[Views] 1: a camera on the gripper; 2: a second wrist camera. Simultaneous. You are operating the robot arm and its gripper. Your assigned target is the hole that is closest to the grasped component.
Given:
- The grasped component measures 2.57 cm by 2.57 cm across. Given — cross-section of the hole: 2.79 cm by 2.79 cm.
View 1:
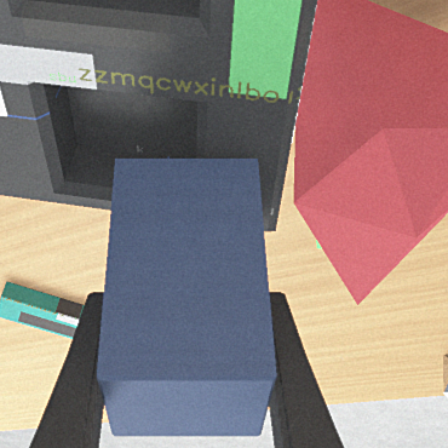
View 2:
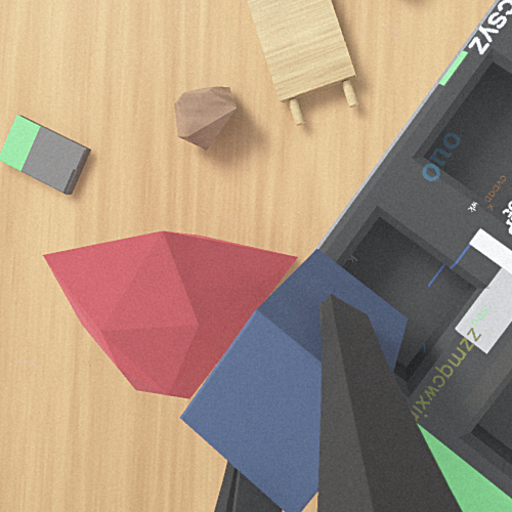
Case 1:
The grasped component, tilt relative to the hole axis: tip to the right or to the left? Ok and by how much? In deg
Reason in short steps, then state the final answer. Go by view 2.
Tip at (331, 323)
30 mm back along its center line: (294, 384)
If it were straight, that would be at (311, 366)
The difference has a component of 18.3 px to the left
At about 5.35 px/mm, that's 18.3 / 5.35 = 3.4 mm
Its tail end leans asin(3.4 / 30) = 7° that way, so its tip points to the right
Answer: Right, 7 degrees

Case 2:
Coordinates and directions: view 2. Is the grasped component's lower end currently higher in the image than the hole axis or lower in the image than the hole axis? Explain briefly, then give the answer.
Tip at (331, 323), hole at (392, 300)
Gap along the axis ≈ 2.4 mm
Pushed straight in, it lands at (332, 320)
Its miss has a component of 22.9 px toward the bottom of the picture
Scale that way ≈ 4.26 px/mm
Offset = 22.9 / 4.26 = 5.4 mm
Answer: Lower

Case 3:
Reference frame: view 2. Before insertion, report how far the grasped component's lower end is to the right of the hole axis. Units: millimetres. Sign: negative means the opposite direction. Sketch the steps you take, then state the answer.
Tip at (331, 323), hole at (392, 300)
Gap along the axis ≈ 2.4 mm
Pushed straight in, it lands at (332, 320)
Its miss has a component of 60.6 px to the left
Scale that way ≈ 4.22 px/mm
Offset = 60.6 / 4.22 = 14.4 mm
Answer: -14.4

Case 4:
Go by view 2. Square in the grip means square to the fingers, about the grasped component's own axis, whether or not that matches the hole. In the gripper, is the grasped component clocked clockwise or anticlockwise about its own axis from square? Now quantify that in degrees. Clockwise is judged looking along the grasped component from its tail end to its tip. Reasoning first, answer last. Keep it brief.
Across its tip, its midline runs from (289, 290) to (373, 357)
Square in the fingers, that would run from (289, 290) to (373, 357)
So it's rolled about 0°
Answer: 0 degrees

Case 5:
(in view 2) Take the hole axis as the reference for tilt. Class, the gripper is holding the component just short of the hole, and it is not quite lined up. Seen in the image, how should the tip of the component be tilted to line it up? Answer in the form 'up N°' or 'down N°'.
down 7°

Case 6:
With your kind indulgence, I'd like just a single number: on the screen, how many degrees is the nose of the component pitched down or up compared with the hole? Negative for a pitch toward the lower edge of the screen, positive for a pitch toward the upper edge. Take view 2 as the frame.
+7°
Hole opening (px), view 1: (122, 152)
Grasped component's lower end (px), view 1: (186, 198)
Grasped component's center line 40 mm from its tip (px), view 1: (186, 402)
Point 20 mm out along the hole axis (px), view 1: (96, 239)
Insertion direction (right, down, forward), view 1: [0.16, -0.75, 0.64]
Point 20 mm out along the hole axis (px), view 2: (391, 322)
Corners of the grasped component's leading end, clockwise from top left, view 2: (318, 250), (405, 318), (344, 395), (262, 328)
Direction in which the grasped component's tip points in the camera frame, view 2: [0.28, -0.07, 0.96]
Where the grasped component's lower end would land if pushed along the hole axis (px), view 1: (188, 189)

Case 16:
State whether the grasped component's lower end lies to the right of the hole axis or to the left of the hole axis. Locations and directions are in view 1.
Right

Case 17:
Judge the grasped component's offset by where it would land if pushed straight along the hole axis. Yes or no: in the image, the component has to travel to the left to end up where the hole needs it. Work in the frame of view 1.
Yes
